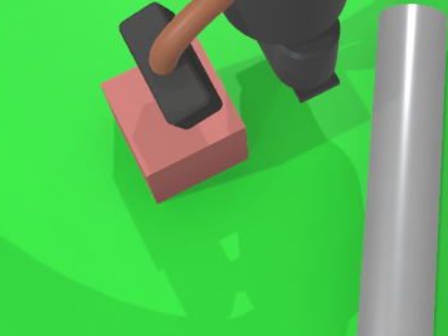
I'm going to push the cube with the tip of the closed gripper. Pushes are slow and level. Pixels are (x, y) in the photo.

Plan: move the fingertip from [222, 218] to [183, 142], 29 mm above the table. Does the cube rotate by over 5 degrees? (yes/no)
no
